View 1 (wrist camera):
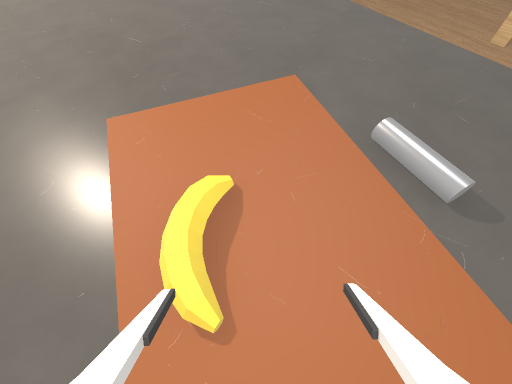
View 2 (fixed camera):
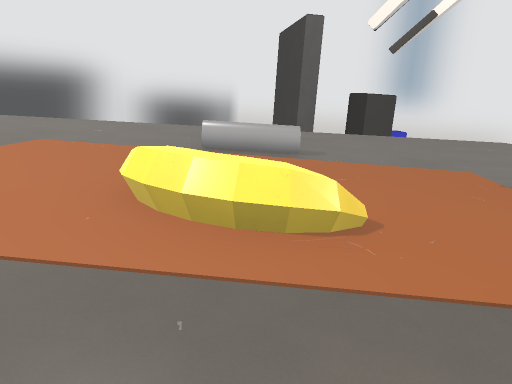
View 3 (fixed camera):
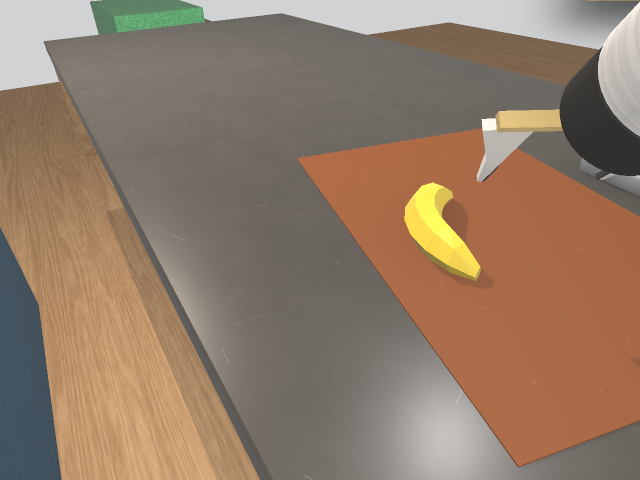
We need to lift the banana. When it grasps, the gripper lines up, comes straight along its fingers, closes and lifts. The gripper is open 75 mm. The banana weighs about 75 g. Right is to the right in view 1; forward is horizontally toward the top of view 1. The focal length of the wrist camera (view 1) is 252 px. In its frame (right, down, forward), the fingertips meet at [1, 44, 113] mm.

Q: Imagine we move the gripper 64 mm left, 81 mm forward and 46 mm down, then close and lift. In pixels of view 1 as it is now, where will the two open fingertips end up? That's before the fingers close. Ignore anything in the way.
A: [130, 198] and [225, 195]

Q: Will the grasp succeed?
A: No

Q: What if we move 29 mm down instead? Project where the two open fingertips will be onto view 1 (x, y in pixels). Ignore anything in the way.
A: [190, 305] and [328, 301]

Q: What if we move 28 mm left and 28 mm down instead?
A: [137, 305] and [276, 301]

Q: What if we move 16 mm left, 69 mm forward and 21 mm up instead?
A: [158, 148] and [298, 144]

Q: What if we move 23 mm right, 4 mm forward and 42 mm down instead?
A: [235, 301] and [361, 298]

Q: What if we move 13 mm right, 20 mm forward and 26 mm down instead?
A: [216, 266] and [346, 263]

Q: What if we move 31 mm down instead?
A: [191, 306] and [327, 302]

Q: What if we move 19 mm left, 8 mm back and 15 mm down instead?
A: [141, 317] and [298, 312]

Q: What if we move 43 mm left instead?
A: [80, 292] and [246, 287]
